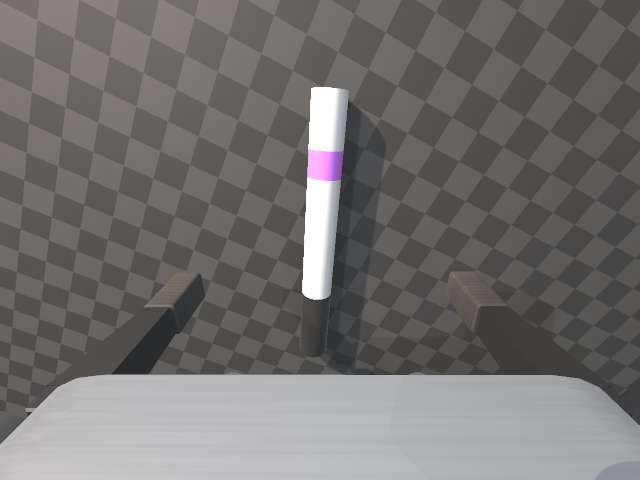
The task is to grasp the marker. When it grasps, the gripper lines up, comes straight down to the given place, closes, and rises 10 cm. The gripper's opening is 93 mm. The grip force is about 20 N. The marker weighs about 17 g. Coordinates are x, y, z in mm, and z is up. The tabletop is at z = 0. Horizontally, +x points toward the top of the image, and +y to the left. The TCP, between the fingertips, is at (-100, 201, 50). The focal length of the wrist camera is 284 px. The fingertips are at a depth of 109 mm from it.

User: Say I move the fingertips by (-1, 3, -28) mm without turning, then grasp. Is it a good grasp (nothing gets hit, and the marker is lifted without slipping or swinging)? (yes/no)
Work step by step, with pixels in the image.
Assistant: Open fingertips: (220, 255) and (416, 254)
Their height above the table: 22 mm
Way in: clear.
Between the pads: nothing. They close 6 mm short of it.
Answer: no
